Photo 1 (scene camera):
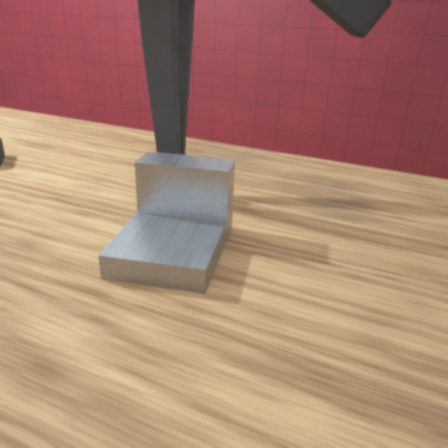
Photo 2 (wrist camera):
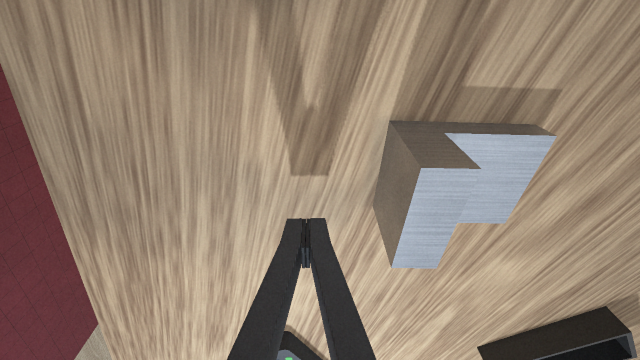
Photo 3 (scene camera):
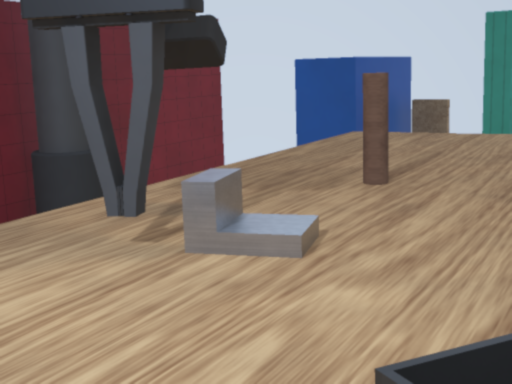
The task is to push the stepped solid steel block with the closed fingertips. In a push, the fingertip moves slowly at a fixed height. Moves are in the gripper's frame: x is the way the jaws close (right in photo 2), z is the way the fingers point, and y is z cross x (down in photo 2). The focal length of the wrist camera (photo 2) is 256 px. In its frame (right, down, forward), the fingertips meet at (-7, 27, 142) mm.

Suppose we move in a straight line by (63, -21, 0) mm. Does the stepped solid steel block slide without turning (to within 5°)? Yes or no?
Yes

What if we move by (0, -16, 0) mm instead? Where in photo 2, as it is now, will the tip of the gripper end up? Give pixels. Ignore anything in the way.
(305, 206)

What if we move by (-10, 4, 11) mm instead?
(291, 221)
